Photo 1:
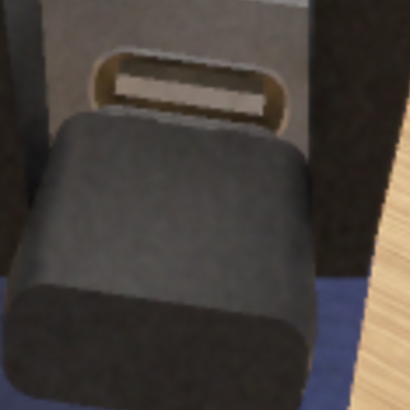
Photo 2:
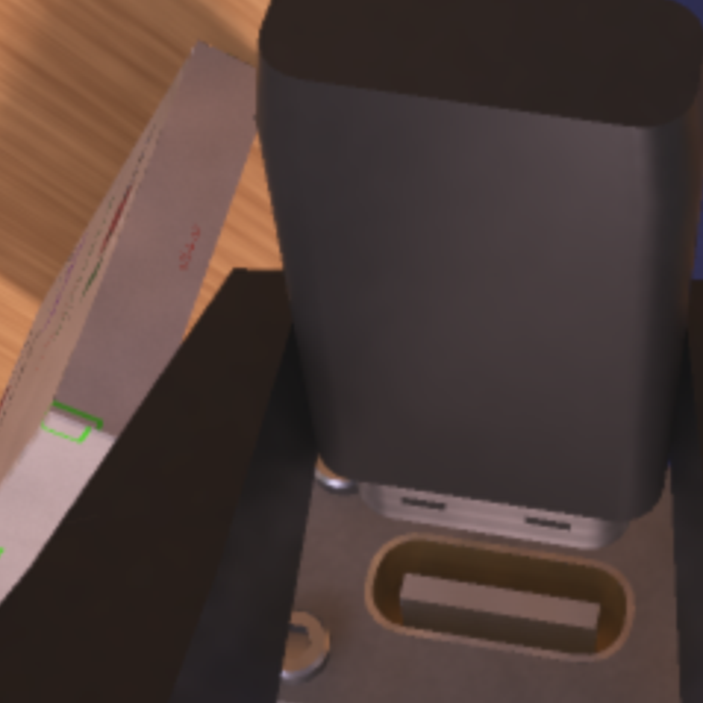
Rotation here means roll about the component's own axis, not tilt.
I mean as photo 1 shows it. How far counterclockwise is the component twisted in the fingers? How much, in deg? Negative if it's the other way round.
-9
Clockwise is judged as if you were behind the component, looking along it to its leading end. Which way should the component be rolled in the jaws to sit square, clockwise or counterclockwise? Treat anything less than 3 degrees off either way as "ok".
Counterclockwise
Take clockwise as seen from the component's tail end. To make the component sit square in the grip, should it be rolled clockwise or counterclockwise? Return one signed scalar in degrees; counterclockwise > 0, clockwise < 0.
9
